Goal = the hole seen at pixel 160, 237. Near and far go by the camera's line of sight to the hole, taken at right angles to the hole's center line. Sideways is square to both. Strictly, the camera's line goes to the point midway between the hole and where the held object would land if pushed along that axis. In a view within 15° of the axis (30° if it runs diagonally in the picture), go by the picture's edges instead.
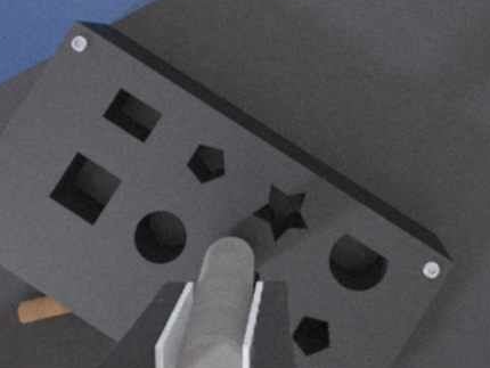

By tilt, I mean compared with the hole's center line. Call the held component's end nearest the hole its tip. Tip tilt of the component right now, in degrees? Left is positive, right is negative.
+5°

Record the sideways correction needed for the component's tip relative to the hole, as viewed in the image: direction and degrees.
Right, 5°

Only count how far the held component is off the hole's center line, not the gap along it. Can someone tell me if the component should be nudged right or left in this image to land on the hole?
It should be nudged left.

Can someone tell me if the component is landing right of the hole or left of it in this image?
It's landing right of it.

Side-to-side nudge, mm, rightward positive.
-22.7 mm
